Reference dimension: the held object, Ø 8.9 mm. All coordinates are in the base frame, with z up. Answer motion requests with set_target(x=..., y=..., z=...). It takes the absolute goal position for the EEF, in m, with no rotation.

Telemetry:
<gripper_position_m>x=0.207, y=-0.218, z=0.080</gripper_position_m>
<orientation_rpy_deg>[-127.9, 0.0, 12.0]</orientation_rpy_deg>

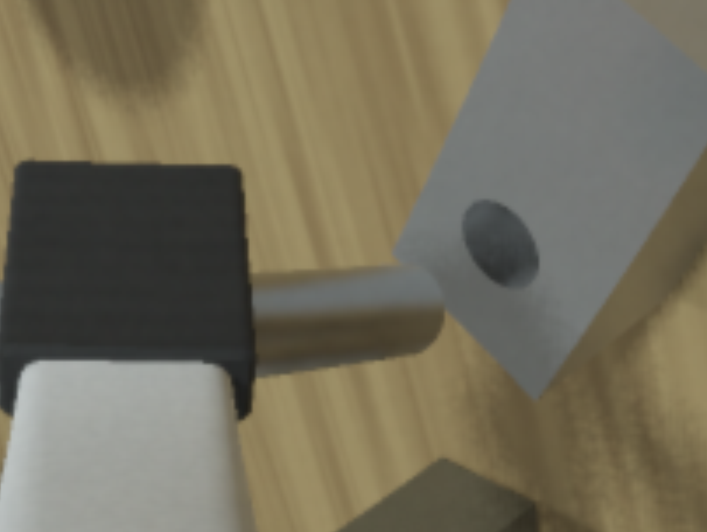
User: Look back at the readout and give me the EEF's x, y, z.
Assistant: x=0.207, y=-0.218, z=0.080
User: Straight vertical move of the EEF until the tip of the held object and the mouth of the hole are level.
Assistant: set_target(x=0.207, y=-0.218, z=0.058)
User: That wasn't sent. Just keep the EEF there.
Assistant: set_target(x=0.207, y=-0.218, z=0.080)
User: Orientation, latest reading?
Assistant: [-127.9, 0.0, 12.0]
